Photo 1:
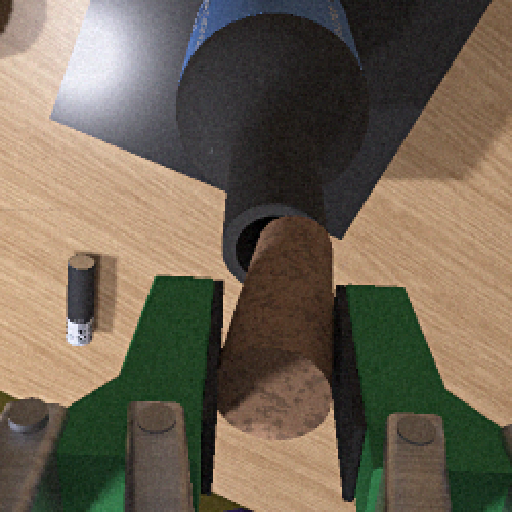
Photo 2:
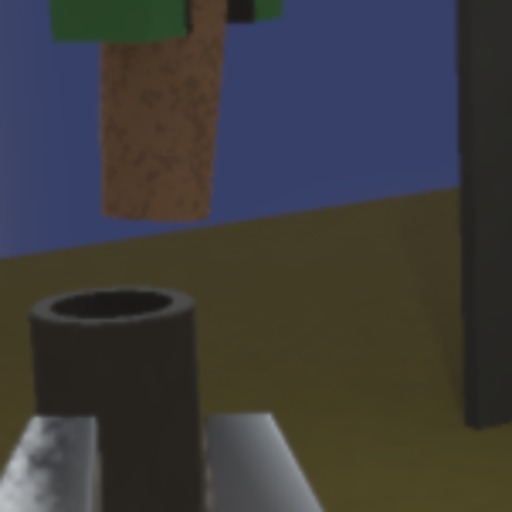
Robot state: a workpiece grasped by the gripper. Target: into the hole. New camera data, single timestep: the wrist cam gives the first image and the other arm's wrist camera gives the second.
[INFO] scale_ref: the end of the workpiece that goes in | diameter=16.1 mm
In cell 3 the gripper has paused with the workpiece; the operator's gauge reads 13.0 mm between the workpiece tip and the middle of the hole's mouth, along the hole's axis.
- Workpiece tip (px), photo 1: [294, 248]
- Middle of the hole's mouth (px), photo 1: [275, 250]
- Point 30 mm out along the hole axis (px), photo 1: [277, 343]
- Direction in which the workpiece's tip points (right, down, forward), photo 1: [0.13, -0.49, 0.86]
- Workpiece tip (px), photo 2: [155, 216]
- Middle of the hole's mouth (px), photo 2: [111, 304]
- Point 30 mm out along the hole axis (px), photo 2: [98, 84]
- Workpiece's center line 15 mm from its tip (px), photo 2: [159, 101]
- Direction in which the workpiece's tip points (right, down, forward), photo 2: [-0.04, 0.99, 0.10]
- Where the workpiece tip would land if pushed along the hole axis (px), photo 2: [160, 312]
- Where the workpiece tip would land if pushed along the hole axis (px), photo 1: [292, 214]

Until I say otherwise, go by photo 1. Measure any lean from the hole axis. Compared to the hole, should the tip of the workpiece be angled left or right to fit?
Left.

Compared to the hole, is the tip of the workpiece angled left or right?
Right.

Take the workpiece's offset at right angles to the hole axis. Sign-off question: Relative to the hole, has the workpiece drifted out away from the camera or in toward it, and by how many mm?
In toward the camera, 9 mm

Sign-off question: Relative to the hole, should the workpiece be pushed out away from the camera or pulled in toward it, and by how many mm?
Out away from the camera, 9 mm

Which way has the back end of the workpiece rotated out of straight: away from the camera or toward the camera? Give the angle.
Toward the camera, 3°

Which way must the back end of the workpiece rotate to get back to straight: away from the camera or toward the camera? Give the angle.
Away from the camera, 3°

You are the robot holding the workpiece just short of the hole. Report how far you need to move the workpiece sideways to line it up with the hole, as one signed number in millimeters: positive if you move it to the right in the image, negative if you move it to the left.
-4 mm

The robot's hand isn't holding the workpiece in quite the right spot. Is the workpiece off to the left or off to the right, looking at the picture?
It's off to the right.
